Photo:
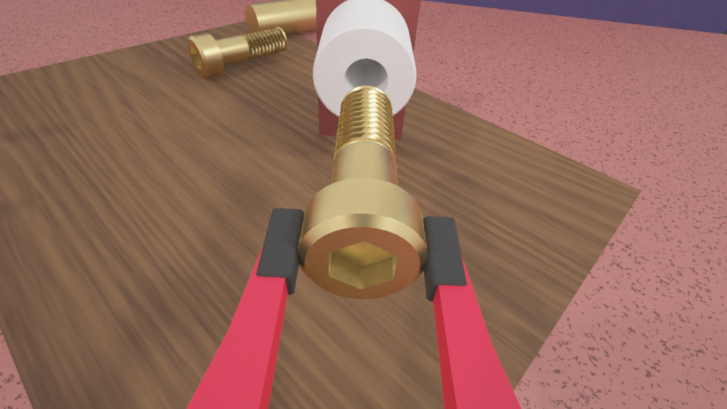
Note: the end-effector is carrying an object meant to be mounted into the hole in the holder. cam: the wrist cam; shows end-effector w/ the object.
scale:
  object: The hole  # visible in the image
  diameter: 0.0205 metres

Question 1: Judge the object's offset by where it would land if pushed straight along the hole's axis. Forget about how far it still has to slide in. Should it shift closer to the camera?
No
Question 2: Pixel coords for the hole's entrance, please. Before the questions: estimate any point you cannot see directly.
[366, 80]
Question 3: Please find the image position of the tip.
[366, 108]
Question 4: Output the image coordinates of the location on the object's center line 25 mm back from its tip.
[365, 146]
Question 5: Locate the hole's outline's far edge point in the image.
[365, 100]
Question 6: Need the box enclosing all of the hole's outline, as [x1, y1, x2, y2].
[344, 58, 388, 100]
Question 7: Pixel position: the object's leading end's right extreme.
[390, 109]
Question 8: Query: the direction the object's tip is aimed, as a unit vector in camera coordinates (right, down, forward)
[0.01, -0.67, 0.74]
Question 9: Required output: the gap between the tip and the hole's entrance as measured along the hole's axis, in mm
38.5
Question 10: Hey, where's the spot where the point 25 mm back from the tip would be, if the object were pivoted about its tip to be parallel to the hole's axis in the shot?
[365, 146]
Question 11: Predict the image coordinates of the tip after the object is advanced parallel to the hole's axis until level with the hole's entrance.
[367, 66]
